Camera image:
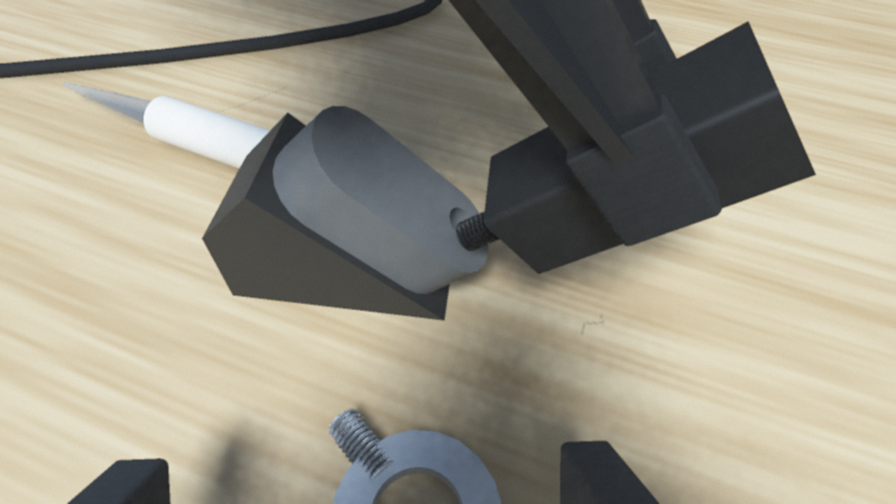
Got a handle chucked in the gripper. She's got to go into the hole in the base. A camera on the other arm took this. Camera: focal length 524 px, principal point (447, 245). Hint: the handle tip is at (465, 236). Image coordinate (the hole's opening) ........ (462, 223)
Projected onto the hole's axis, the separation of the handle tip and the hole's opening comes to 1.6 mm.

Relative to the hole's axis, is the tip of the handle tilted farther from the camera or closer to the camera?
closer

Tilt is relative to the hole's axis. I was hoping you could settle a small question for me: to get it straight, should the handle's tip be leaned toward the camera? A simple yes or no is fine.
No

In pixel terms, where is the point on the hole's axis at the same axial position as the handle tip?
(466, 220)

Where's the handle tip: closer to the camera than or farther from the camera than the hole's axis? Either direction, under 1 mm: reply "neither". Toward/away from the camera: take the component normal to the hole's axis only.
closer

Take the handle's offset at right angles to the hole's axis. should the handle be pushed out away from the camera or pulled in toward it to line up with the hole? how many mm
pushed out away from the camera, 3.8 mm

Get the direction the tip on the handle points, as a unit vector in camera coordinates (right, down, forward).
[-0.75, 0.33, 0.57]

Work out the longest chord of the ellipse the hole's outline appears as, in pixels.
35

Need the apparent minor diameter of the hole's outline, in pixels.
20

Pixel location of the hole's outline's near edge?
(453, 228)

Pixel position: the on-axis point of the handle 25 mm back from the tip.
(553, 198)

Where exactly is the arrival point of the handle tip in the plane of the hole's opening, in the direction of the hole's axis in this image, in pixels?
(461, 239)
